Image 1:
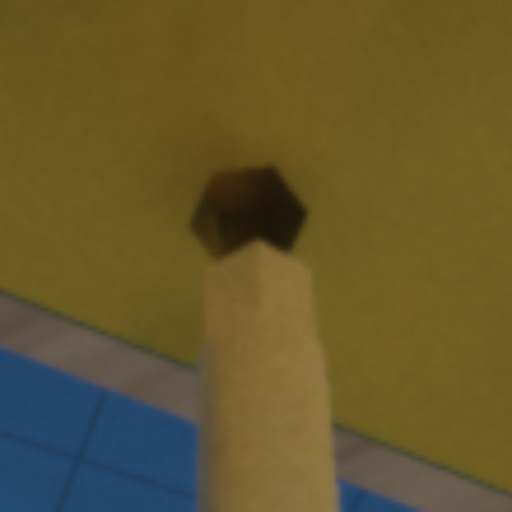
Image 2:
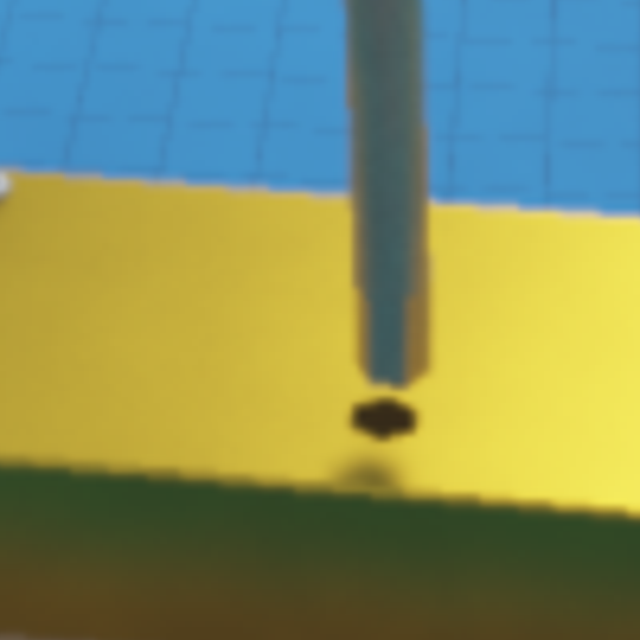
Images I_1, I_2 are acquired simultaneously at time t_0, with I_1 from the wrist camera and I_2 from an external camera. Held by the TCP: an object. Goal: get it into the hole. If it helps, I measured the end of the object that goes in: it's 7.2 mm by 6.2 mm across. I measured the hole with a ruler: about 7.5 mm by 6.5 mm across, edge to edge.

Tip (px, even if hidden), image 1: [258, 294]
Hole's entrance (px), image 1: [248, 219]
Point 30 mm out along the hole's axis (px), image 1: [280, 460]
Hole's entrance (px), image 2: [384, 418]
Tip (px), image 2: [394, 371]
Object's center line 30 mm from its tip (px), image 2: [386, 85]
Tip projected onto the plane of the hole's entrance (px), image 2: [393, 430]
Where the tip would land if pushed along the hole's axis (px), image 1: [252, 249]

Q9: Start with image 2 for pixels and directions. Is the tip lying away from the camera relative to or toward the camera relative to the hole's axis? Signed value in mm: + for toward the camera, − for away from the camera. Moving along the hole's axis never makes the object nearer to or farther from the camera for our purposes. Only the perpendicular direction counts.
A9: 1.7

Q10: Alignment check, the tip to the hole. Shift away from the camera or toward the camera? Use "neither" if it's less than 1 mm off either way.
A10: Away
